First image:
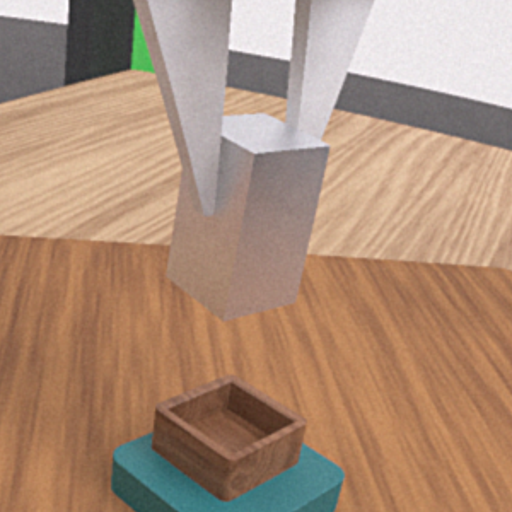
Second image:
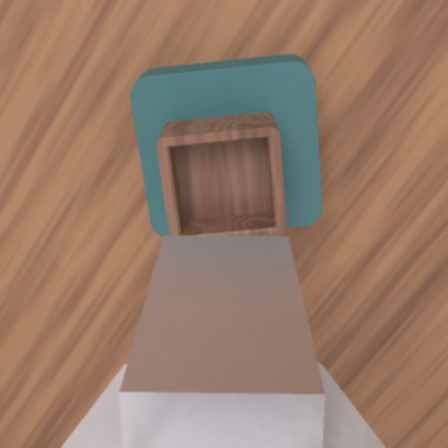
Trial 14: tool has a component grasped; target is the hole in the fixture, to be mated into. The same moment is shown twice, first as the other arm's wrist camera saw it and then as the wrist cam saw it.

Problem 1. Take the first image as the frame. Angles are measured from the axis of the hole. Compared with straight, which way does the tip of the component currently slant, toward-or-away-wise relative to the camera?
Away from the camera

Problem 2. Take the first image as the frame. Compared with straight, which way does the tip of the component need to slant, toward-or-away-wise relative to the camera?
Toward the camera

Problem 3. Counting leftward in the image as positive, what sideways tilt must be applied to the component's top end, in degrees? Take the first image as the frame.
3°

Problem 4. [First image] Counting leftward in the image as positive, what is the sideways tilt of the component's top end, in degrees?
-3°

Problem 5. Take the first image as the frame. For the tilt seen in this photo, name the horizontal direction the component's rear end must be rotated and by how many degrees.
Left, 3°

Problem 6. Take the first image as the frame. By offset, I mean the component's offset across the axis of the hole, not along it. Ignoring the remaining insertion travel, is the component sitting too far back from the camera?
Yes.

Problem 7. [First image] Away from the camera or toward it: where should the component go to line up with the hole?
Toward it

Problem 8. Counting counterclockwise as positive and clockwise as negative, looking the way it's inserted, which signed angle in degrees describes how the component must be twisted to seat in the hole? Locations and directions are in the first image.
6°

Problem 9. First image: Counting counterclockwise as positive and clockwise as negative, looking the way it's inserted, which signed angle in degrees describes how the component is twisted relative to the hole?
-6°

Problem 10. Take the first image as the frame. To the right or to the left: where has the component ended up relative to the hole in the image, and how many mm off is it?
To the left, 5.7 mm

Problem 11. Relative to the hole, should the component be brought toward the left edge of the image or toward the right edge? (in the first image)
It should be brought toward the right edge.
